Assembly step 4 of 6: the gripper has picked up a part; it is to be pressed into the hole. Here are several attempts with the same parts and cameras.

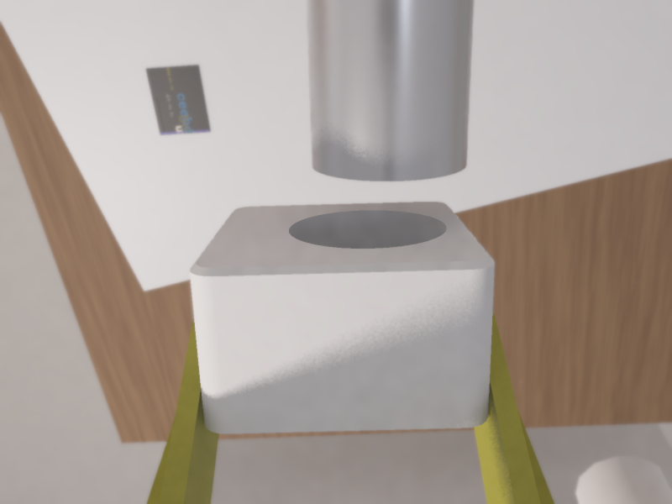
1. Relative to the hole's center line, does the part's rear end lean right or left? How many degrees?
0°
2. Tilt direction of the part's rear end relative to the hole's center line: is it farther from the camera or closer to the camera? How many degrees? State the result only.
4° closer
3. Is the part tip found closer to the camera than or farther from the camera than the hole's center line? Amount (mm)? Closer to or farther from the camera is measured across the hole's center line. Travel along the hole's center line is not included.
4.2 mm farther
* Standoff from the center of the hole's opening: 11.7 mm

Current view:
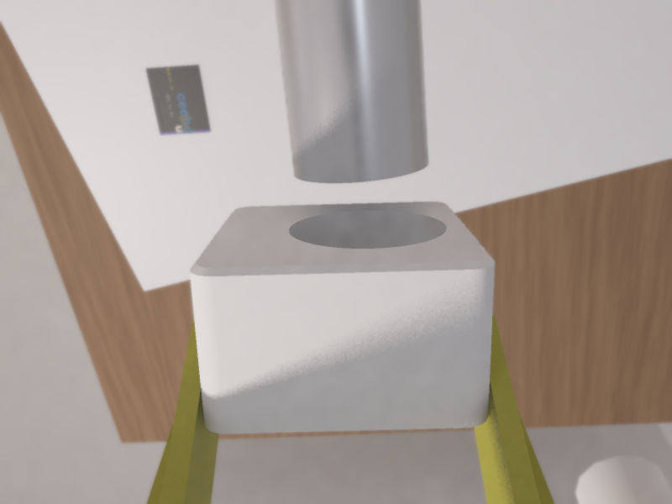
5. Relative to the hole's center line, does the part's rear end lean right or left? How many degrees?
4° left
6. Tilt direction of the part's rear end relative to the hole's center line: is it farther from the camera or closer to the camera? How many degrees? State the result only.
3° closer
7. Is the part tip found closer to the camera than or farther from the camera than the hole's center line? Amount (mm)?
20.5 mm farther
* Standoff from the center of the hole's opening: 8.6 mm

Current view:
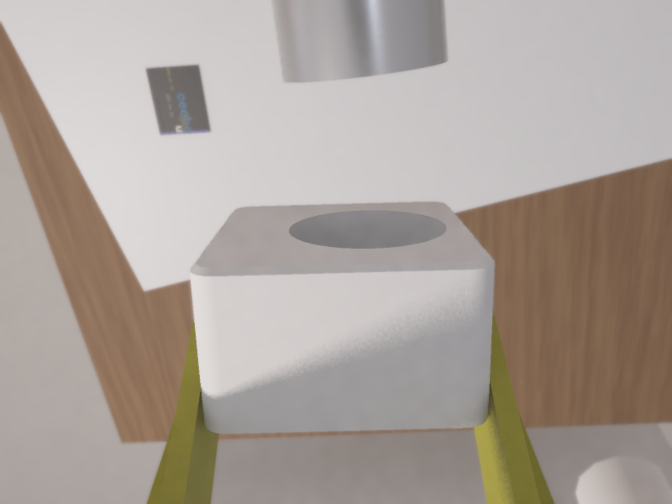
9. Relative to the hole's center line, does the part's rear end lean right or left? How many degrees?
5° left
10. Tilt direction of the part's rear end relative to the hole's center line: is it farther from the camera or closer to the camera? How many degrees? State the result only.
4° closer
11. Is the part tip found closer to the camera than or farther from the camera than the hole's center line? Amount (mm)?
0.2 mm closer
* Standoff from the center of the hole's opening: 29.4 mm

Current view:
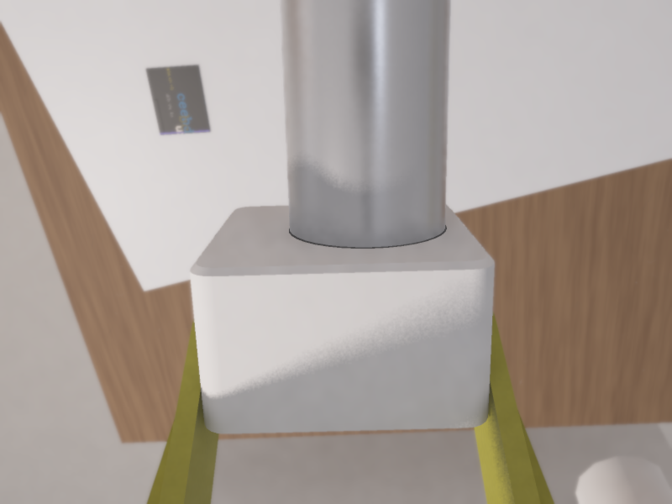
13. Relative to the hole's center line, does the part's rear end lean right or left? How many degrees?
0°
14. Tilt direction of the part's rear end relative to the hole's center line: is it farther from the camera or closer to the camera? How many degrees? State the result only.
0°
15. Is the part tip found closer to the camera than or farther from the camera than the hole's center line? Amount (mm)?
0.0 mm
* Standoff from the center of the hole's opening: 0.3 mm

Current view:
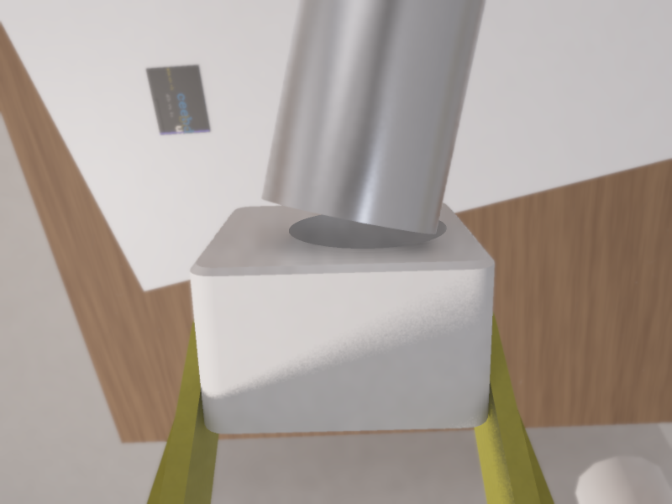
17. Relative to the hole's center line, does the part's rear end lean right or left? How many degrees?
13° right
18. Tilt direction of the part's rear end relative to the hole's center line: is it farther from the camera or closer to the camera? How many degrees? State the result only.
11° farther
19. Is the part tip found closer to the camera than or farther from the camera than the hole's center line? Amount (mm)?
14.6 mm closer
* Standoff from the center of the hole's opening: 5.7 mm

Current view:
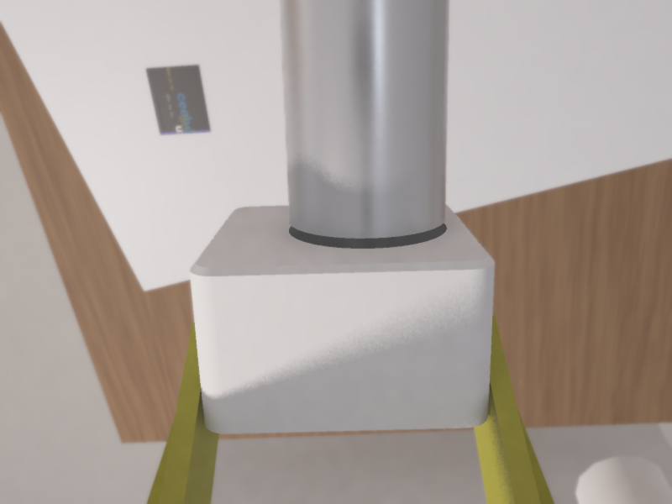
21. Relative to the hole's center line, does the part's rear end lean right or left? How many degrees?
0°
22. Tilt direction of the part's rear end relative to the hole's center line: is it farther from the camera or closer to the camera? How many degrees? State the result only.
0°
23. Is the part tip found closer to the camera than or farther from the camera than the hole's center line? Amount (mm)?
0.0 mm
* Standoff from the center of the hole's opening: 1.8 mm

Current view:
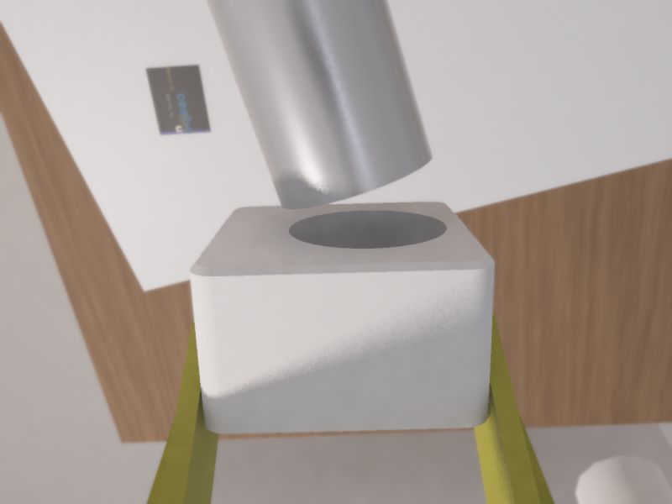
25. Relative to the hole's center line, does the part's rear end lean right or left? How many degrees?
17° left
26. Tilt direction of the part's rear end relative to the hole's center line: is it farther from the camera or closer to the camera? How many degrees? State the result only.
1° closer
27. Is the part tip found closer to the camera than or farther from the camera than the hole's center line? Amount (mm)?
0.5 mm closer
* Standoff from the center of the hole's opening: 9.5 mm

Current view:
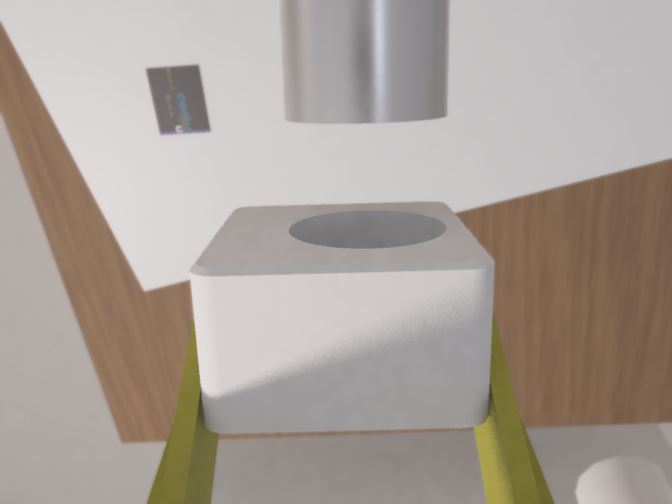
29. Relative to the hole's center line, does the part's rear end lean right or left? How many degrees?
0°
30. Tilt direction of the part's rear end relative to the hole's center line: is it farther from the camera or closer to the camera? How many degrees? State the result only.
0°
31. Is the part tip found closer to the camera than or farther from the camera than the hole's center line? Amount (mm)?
0.0 mm
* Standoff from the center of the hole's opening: 21.1 mm
